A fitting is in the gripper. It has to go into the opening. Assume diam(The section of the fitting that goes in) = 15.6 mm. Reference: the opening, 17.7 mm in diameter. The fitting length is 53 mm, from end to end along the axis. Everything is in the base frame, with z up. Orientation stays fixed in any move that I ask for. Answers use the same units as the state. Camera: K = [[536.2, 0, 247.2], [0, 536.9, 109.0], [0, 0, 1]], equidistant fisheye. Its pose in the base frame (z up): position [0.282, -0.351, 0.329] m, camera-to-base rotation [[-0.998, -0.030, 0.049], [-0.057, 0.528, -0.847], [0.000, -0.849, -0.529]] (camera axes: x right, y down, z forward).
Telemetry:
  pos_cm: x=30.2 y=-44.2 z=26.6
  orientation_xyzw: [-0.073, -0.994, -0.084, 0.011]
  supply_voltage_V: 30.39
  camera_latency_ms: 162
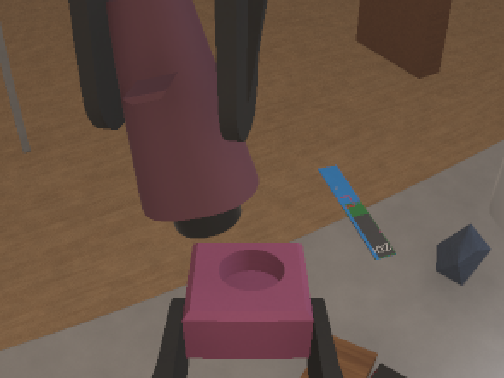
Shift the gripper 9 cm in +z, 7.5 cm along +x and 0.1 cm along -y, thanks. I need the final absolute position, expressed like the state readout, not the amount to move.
x=37.7 y=-44.3 z=35.6

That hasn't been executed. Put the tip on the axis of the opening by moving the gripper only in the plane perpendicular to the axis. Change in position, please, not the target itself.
x=-0.9 y=-1.1 z=-0.2

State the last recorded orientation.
[-0.073, -0.994, -0.084, 0.011]
